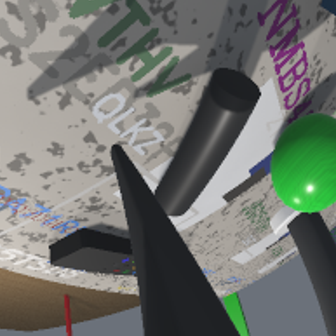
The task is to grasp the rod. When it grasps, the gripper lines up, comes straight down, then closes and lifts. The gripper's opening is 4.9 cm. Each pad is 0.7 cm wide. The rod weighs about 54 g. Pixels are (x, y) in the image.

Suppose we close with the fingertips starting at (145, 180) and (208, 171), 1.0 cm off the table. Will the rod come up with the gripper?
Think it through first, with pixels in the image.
Way in: clear.
The fingers overlap it by 1.8 cm from their tips.
Width at the pads: 2.7 cm
Once gripped, the pads press on it head-on.
Weight: about 54 g
Center of mass: (202, 151), 2.7 cm horizontally from the middle of where it's gripped
The pads can hold that.
Answer: Yes.
